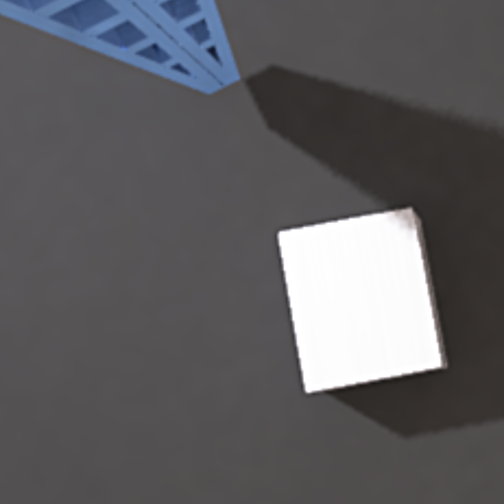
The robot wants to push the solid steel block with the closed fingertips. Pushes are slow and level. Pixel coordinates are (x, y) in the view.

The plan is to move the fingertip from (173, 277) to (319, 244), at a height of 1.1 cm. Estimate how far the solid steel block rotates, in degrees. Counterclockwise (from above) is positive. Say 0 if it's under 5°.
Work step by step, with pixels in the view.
In the view, it goes mostly right.
The center of mass is at (366, 302).
The push's line passes above the center of mass.
Pushing right, above the center of mass, turns it clockwise.
Answer: -23
